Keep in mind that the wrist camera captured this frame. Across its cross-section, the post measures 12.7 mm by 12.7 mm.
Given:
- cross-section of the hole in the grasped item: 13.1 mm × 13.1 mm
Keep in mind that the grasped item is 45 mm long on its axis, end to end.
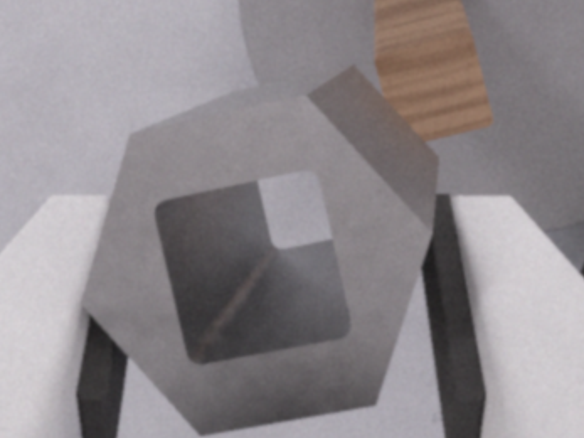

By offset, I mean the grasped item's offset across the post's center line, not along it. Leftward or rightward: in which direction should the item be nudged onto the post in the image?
Rightward
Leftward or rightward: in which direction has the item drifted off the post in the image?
Leftward
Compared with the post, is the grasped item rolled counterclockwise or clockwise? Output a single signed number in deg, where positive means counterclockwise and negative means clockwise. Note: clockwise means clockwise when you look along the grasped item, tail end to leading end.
-2
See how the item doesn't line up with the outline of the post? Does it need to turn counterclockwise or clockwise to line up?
counterclockwise
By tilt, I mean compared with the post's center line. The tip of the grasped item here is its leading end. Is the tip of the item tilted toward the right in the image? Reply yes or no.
yes
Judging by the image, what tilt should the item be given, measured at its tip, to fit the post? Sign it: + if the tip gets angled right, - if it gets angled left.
-4°
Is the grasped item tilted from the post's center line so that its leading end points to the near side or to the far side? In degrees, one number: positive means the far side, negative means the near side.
12
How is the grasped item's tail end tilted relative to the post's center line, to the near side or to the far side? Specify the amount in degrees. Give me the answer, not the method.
12° to the near side
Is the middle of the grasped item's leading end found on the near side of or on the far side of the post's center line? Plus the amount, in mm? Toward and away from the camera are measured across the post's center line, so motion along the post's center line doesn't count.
4 mm to the far side
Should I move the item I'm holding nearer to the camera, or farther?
I should move it nearer.
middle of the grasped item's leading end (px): (317, 182)
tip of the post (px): (434, 90)
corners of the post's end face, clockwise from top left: (372, 56), (471, 31), (494, 125), (397, 148)
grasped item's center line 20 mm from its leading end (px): (294, 213)
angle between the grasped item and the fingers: 30°
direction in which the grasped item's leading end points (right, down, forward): [0.15, -0.08, 0.99]
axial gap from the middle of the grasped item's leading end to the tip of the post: 22 mm
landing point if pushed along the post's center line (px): (324, 124)
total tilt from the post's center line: 12°
